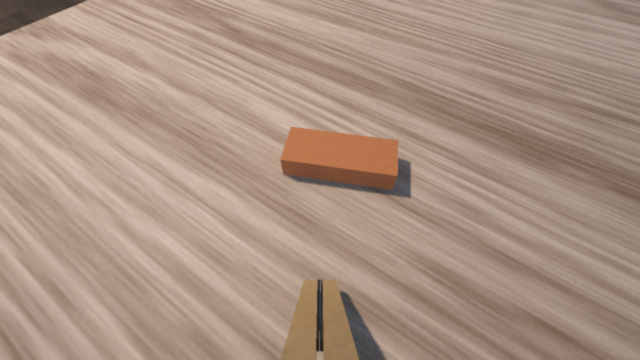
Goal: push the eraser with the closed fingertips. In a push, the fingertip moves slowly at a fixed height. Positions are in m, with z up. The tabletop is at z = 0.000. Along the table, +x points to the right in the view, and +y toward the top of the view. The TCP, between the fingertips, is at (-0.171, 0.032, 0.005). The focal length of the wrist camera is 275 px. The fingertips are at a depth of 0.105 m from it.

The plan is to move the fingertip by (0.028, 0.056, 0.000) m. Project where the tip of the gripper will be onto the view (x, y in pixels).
(376, 166)

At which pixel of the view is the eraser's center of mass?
(340, 157)

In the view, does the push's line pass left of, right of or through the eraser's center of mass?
Right of it

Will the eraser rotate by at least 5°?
Yes
